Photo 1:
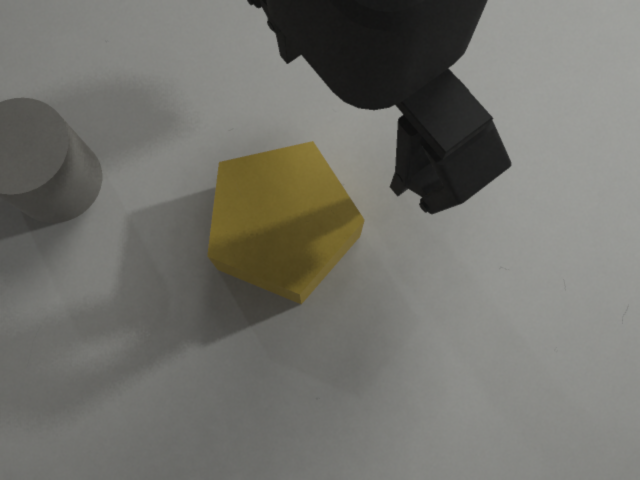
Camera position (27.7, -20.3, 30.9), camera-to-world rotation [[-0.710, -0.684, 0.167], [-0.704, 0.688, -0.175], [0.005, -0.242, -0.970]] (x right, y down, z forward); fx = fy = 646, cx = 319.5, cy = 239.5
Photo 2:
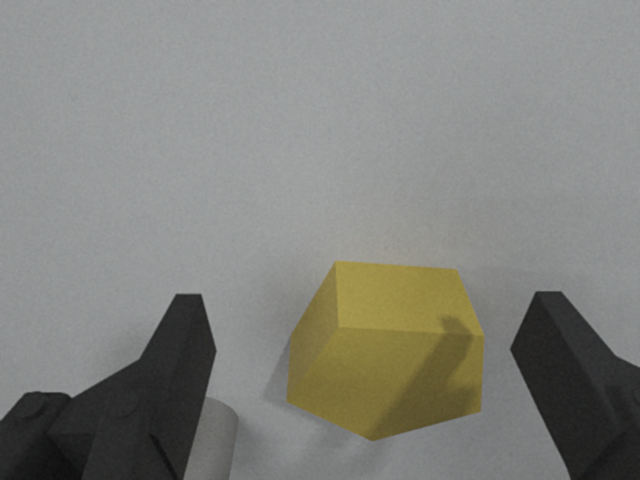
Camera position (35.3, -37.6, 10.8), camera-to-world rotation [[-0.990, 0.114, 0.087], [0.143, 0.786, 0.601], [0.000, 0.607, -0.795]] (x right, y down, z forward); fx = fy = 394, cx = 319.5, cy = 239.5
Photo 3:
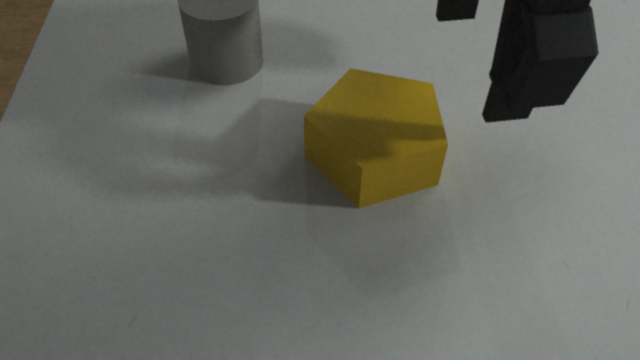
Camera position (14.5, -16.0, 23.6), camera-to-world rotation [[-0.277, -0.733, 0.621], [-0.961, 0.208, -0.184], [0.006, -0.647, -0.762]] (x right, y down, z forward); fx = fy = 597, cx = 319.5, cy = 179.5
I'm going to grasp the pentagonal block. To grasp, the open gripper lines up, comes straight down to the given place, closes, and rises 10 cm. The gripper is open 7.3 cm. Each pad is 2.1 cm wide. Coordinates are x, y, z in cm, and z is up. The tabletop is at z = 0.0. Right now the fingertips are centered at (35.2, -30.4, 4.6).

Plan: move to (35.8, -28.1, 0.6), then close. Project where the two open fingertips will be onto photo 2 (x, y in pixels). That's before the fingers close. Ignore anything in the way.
(238, 280) and (447, 279)

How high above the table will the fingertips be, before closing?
0.6 cm

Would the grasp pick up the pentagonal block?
No
